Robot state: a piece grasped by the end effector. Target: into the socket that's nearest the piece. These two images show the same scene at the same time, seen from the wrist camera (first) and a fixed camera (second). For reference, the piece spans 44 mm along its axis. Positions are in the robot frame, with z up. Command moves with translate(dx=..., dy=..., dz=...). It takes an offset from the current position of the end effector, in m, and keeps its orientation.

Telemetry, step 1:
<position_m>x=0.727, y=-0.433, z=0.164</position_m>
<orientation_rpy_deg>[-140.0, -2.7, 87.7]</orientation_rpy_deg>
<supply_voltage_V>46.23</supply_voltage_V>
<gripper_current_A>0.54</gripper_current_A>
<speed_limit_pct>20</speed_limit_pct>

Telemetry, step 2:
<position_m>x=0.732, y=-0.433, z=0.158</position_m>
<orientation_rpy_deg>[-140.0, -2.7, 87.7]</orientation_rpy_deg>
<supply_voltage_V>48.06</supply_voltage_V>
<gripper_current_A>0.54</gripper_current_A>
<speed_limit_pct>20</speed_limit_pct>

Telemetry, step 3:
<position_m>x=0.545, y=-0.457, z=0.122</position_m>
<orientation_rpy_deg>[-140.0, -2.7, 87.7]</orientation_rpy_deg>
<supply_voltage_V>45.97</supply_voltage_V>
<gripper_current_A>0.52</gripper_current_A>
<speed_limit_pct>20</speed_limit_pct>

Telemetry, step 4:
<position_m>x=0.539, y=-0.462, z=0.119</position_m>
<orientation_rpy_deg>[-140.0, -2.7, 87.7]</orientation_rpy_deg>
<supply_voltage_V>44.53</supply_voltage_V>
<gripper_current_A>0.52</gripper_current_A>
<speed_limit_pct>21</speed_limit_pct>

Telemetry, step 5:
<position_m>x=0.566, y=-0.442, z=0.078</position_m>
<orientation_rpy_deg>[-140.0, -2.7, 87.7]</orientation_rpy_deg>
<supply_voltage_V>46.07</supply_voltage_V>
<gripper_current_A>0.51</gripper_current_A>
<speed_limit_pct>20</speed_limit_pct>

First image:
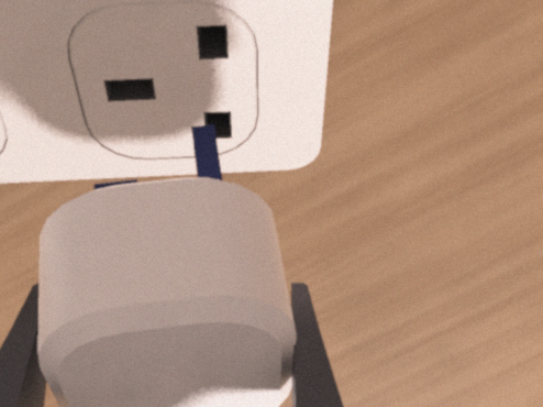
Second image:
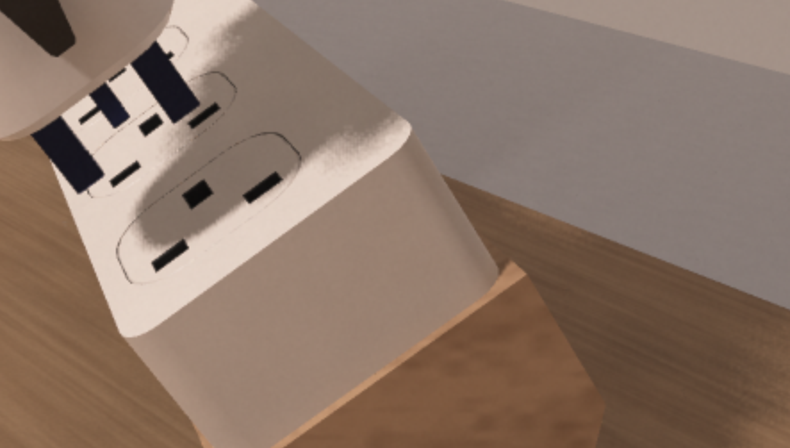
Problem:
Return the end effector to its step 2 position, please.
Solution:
translate(dx=0.166, dy=0.009, dz=0.080)

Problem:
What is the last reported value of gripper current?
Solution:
0.51 A

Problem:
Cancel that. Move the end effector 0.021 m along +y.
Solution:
translate(dx=0.000, dy=0.021, dz=0.000)
